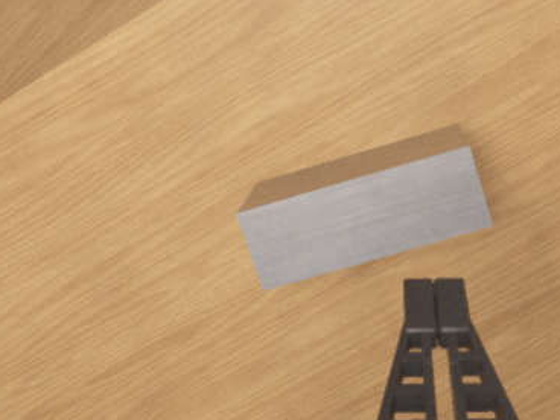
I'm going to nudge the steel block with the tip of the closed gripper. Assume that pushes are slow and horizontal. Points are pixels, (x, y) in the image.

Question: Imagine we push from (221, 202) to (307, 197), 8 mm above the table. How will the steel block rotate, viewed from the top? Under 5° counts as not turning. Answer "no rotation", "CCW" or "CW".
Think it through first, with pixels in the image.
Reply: In the image, it goes mostly right.
The center of mass is at (366, 202). Projected to the push's height, it's at (367, 194).
The push's line passes through the center of mass.
Pushing right, through the center of mass, slides it with almost no turn.
Answer: no rotation
